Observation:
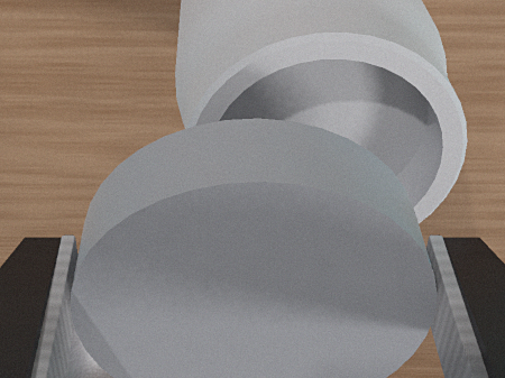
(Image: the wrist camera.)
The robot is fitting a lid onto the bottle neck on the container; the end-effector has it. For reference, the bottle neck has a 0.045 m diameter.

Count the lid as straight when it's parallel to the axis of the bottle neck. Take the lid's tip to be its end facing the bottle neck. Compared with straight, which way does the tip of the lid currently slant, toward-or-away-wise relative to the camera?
Toward the camera
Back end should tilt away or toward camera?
toward
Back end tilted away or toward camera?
away
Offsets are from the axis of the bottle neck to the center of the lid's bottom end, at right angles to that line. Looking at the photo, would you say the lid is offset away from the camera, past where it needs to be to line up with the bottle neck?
Yes
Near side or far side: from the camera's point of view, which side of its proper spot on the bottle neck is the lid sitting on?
Far side
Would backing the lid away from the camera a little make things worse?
Yes
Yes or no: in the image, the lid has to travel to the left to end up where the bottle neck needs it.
No
